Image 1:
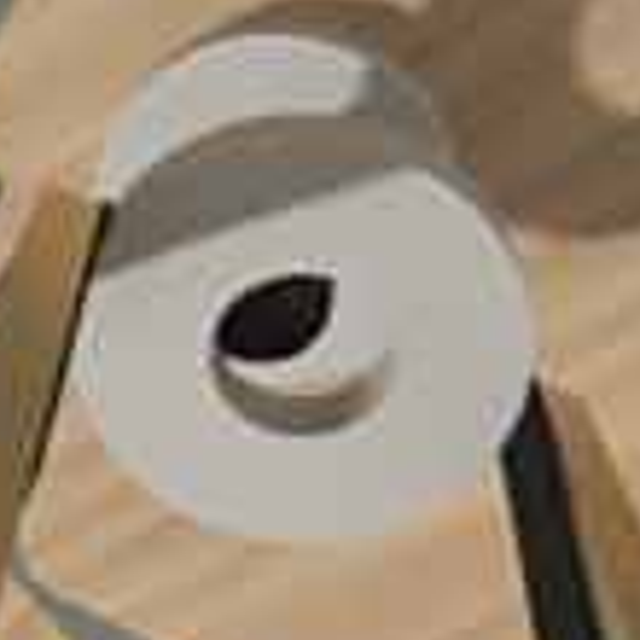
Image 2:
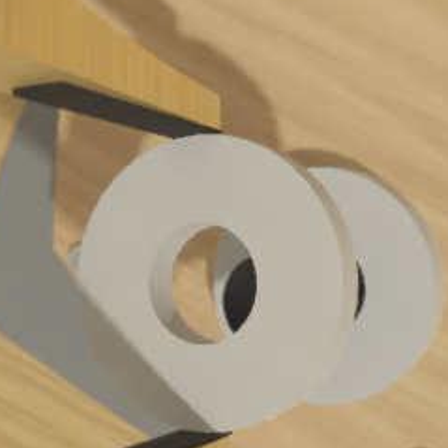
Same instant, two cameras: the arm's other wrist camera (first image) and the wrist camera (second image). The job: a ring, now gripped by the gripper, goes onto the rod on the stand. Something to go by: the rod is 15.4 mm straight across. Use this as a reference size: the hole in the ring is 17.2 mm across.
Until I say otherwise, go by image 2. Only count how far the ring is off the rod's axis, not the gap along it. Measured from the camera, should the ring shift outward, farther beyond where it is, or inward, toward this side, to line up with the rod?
Inward

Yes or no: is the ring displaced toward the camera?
No

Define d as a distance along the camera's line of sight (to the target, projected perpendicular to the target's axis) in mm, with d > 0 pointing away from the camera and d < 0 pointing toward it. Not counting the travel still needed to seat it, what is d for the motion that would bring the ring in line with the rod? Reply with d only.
-2.2

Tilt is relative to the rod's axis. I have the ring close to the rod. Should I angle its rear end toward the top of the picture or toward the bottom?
Bottom

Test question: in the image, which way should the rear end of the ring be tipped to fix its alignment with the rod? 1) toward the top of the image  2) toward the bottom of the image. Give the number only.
2

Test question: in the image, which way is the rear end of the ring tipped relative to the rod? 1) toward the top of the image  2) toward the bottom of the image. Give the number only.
1

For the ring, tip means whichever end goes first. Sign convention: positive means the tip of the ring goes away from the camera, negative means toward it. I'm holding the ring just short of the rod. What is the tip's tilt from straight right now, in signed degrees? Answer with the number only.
4

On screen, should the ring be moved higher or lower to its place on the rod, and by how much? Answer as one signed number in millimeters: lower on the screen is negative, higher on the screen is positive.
-4.8 mm

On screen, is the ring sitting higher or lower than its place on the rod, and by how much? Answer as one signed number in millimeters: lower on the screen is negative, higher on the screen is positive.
+4.8 mm

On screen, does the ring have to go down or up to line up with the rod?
Down
